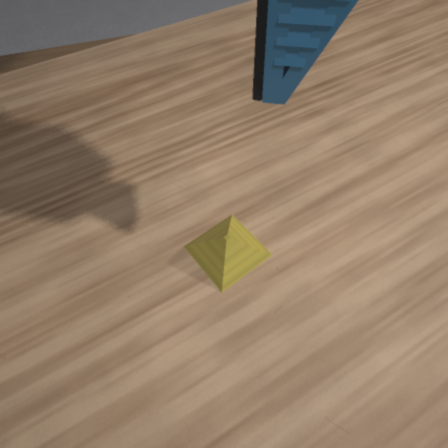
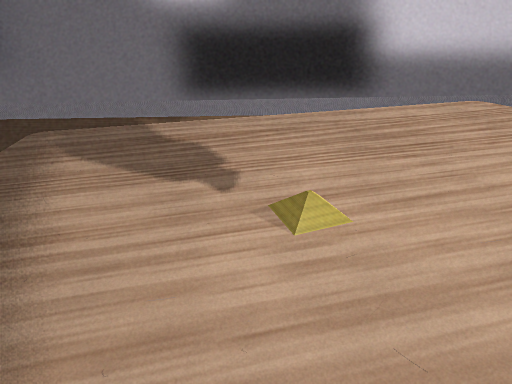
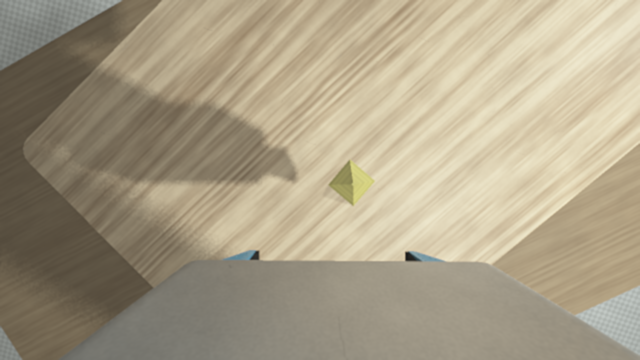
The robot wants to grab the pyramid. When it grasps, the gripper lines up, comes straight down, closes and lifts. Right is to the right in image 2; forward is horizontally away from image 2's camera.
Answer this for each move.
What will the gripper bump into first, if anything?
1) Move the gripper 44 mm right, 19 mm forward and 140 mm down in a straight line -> The table
